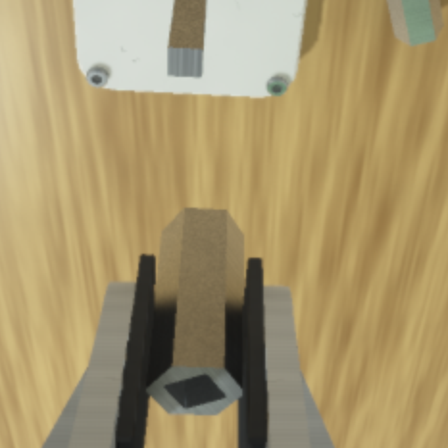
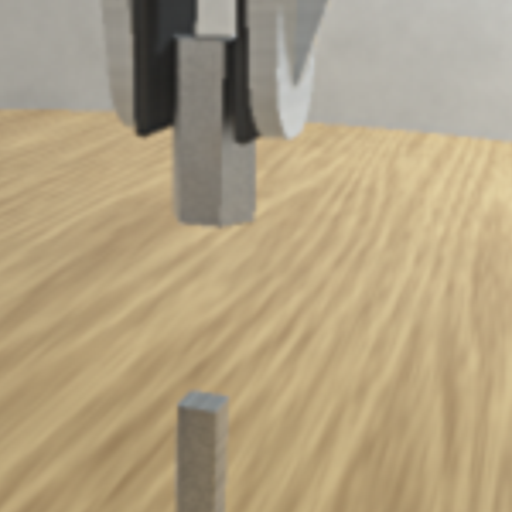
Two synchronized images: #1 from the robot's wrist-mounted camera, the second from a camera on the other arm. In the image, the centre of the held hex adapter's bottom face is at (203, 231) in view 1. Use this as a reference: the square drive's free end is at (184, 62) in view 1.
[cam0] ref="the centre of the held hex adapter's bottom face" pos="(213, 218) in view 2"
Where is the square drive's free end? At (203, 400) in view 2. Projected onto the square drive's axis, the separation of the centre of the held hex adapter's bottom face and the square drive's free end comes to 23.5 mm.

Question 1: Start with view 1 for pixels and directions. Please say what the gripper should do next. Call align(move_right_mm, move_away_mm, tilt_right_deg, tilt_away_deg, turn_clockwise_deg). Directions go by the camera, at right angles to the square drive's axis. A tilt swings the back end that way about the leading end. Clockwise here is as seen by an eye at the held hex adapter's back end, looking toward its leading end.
align(-5.3, -17.5, 0, 0, 28)
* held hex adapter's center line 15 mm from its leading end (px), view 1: (199, 307)
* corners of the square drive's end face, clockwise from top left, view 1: (167, 47), (203, 49), (202, 77), (166, 76)
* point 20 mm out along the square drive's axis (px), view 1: (177, 137)
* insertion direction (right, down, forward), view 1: [-0.05, -0.59, 0.81]
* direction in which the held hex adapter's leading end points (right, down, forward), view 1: [-0.05, -0.60, 0.80]
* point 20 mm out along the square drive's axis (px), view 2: (205, 271)
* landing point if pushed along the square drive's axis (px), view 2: (210, 357)
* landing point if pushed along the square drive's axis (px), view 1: (208, 138)
